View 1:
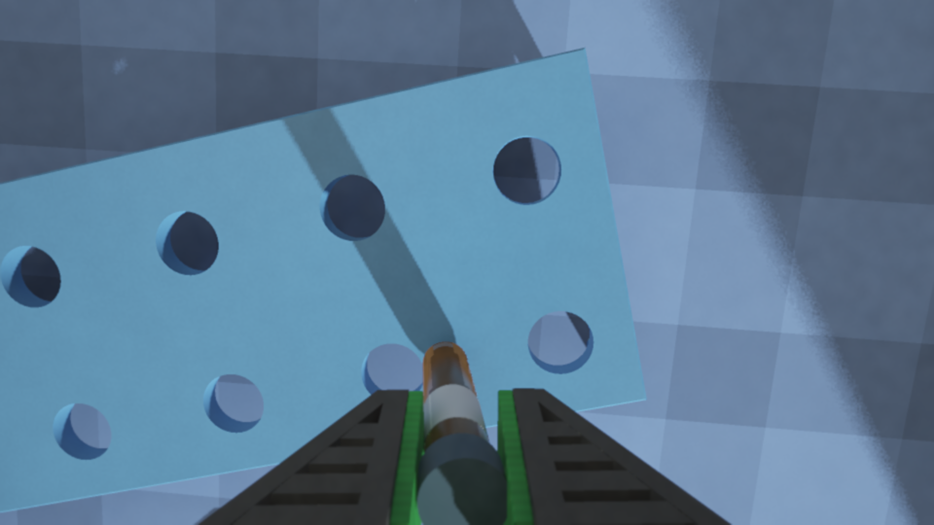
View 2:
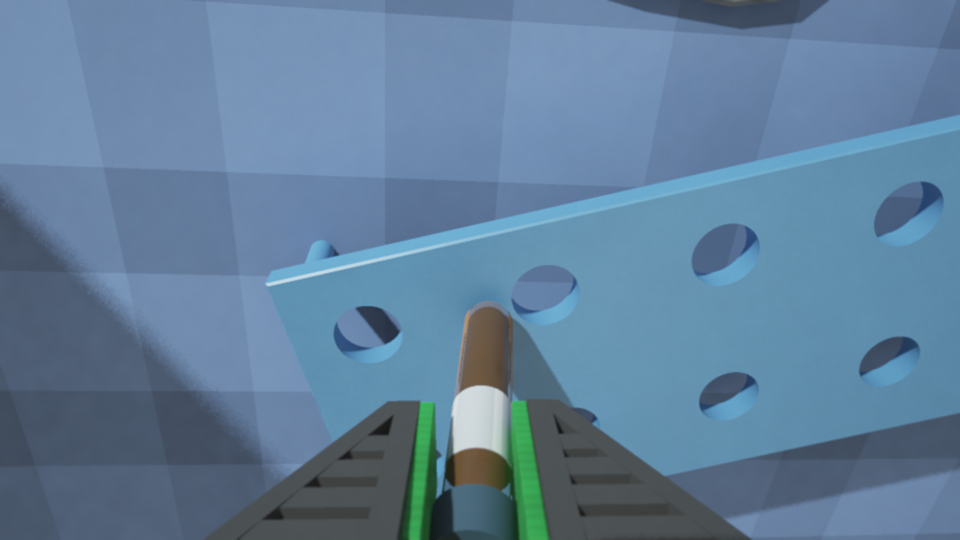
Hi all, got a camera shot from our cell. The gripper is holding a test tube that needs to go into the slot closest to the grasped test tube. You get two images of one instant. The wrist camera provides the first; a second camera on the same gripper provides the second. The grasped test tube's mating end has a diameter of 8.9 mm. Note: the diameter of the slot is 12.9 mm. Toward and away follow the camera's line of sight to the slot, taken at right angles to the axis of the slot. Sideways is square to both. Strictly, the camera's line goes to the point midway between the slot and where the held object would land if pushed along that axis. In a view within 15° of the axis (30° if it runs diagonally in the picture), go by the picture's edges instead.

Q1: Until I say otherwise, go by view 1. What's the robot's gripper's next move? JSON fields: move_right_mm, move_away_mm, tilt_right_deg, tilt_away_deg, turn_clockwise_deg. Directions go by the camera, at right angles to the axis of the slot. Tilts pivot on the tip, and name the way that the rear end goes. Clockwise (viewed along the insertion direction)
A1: {"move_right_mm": -8.8, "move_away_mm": 7.2, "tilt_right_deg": -7, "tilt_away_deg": 4, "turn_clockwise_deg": 0}
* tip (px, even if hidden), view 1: [445, 362]
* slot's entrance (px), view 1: [392, 374]
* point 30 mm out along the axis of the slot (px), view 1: [358, 441]
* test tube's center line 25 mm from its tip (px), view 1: [452, 412]
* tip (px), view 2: [488, 320]
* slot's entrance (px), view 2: [545, 295]
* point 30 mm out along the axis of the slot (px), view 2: [582, 397]
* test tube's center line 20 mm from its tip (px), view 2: [484, 388]
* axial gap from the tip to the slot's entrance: 2.2 mm
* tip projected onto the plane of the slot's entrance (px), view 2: [487, 313]
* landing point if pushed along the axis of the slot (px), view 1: [446, 358]

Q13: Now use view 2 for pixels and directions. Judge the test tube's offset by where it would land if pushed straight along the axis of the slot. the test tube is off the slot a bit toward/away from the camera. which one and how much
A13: away, 0.6 mm
